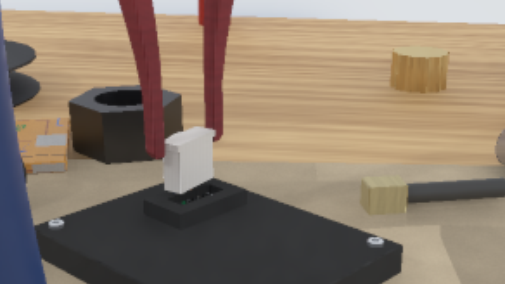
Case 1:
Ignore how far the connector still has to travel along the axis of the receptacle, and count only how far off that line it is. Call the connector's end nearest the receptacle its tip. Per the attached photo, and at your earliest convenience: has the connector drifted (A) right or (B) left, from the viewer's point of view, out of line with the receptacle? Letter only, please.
B
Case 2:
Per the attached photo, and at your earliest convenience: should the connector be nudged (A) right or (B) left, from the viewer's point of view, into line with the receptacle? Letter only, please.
A
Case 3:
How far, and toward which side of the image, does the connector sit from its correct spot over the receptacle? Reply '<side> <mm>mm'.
left 1.8mm
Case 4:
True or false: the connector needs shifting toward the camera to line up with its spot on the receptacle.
True
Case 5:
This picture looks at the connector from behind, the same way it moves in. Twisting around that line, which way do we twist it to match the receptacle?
Clockwise.
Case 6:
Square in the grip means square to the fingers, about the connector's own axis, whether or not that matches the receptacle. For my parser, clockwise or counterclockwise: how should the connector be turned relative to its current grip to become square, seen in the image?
clockwise
